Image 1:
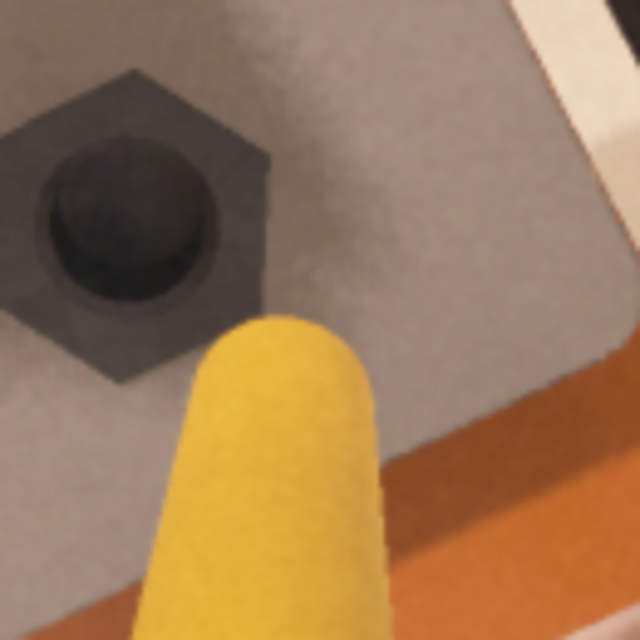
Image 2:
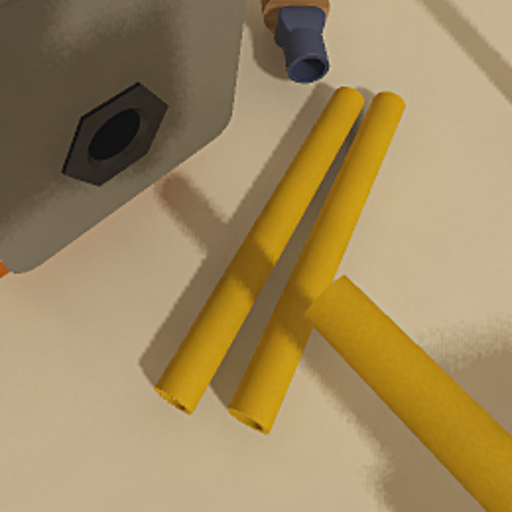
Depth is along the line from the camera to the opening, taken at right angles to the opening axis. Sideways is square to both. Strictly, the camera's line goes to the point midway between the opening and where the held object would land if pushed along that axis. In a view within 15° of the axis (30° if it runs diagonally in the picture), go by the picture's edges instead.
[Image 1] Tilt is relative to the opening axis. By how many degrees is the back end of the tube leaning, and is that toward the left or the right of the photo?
4°, toward the left.
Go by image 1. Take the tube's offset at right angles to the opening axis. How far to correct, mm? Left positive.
12.8 mm
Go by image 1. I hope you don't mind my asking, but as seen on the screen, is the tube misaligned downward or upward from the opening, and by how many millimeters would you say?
Downward, 1.6 mm
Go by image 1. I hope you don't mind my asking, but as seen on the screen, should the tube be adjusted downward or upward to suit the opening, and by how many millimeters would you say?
Upward, 1.6 mm
